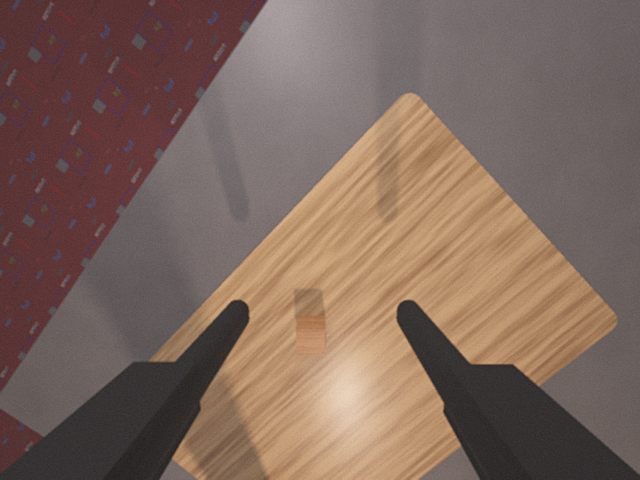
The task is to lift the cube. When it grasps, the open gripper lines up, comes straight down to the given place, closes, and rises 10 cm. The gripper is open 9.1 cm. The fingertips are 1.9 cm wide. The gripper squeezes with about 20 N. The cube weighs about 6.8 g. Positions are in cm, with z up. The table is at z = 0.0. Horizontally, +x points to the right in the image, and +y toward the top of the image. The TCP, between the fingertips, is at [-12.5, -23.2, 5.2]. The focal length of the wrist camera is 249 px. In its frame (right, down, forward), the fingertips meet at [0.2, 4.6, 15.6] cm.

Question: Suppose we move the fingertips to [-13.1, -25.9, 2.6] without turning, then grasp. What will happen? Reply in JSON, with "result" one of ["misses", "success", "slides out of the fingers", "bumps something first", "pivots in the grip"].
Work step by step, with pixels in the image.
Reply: Open fingertips: [254, 331] and [376, 331]
Their height above the table: 2.6 cm
Way in: clear.
Between the pads: nothing. They close 0.3 cm short of it.
Answer: {"result": "misses"}

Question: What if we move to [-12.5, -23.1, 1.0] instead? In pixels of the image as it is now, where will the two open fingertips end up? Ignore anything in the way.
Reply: [265, 289] and [381, 289]

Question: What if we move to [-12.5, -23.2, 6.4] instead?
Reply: [243, 322] and [401, 323]
